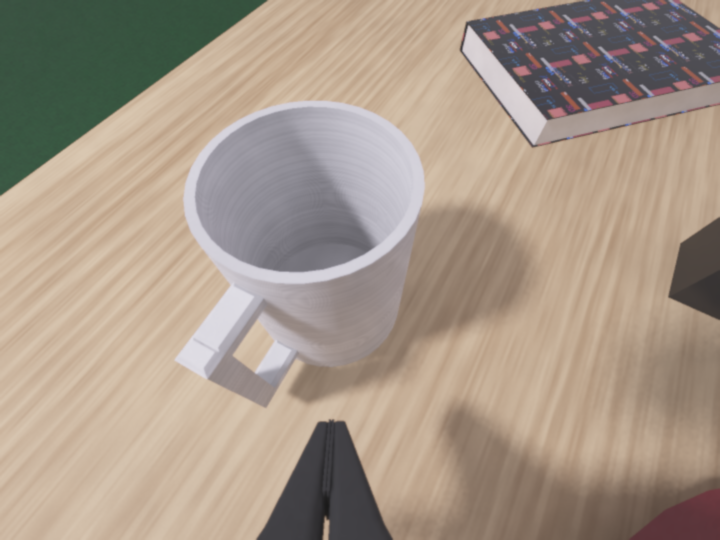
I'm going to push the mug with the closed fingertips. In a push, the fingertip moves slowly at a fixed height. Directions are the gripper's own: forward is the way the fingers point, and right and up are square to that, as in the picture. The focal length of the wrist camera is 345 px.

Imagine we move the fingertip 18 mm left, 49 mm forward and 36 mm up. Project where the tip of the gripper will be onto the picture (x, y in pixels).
(289, 264)

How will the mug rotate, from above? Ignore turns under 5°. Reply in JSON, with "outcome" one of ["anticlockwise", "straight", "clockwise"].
{"outcome": "clockwise"}

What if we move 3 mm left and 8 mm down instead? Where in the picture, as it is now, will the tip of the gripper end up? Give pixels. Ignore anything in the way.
(326, 451)

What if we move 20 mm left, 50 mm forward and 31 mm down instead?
(301, 390)

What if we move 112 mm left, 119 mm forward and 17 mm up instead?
(156, 249)

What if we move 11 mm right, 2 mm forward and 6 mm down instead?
(367, 441)
